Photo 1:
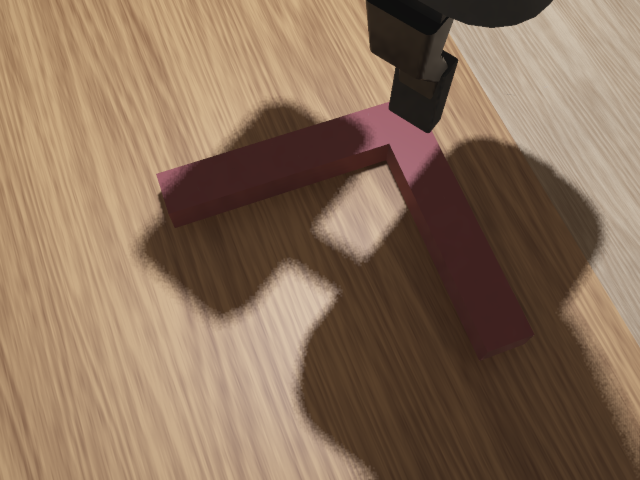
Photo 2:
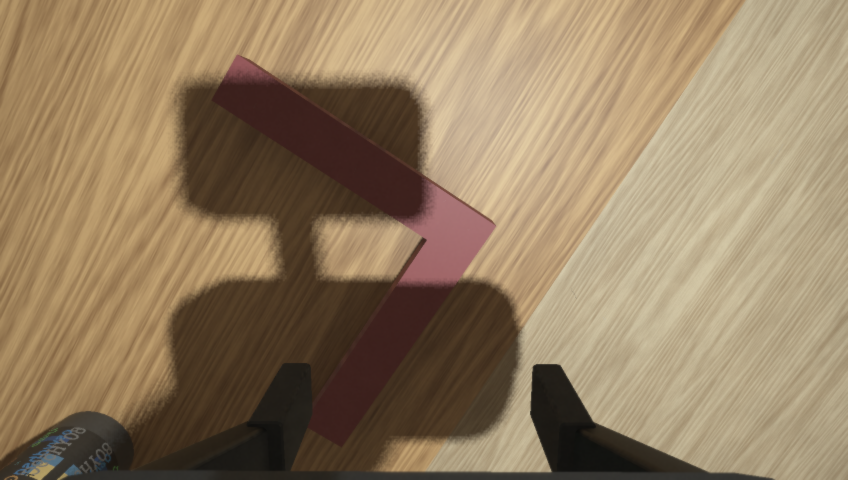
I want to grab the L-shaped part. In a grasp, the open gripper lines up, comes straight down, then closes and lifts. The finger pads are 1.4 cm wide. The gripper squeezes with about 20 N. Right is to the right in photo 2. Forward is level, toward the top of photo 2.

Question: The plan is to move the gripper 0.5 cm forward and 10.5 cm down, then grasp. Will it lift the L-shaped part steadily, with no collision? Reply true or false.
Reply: true
